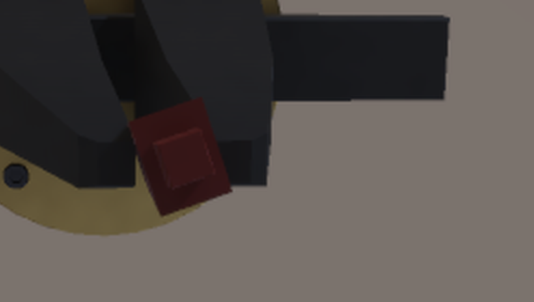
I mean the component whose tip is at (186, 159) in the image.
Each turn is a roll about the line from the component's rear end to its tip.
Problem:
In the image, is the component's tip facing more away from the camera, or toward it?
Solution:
toward
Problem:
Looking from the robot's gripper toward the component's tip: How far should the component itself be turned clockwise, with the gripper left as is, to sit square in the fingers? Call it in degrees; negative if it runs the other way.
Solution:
-18
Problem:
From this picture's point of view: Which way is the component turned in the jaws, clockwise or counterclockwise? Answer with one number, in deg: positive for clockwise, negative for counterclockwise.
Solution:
-18
